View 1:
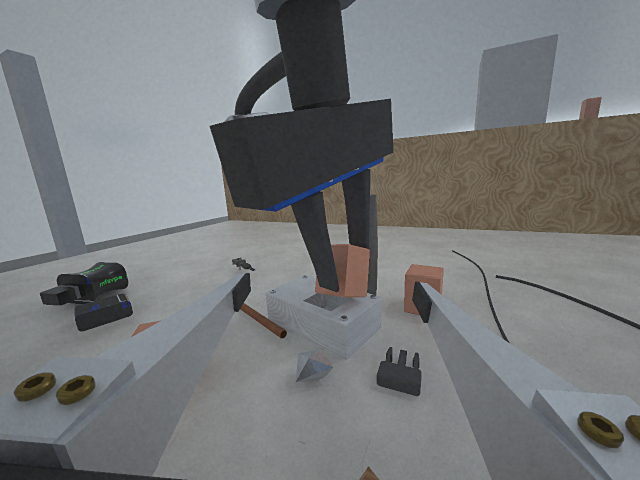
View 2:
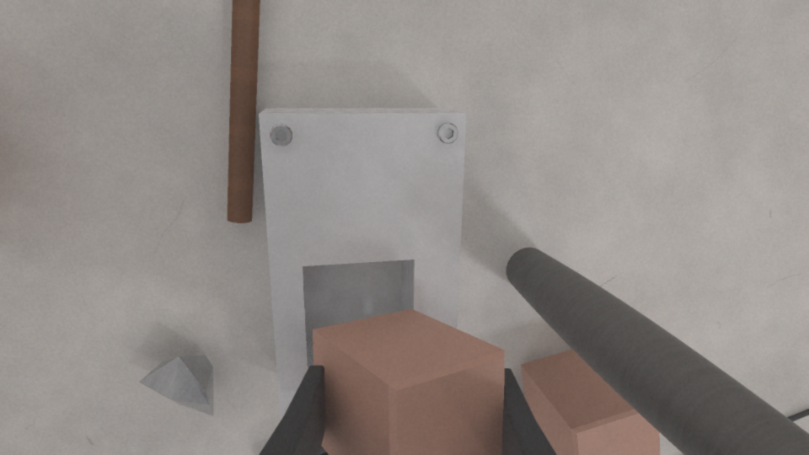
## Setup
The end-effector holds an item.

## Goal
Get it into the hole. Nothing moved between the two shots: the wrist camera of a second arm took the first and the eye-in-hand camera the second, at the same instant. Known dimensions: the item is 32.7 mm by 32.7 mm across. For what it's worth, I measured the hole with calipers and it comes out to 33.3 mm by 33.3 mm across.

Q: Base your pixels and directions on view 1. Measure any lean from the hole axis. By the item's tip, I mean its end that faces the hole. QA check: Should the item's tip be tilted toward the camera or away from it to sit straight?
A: The tip should be tilted 22° away from the camera.
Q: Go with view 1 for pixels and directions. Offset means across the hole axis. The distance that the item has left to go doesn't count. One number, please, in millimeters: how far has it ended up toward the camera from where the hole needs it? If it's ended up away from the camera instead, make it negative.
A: +9.1 mm
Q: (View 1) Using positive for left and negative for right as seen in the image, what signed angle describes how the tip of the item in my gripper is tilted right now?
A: 7°
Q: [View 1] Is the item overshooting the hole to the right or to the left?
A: right
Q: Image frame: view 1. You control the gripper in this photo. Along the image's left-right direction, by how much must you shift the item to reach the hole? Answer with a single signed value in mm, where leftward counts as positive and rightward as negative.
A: +11.5 mm
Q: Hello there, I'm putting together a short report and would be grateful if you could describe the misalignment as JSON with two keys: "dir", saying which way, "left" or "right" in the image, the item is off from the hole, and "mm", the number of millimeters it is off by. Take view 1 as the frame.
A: {"dir": "right", "mm": 11.5}
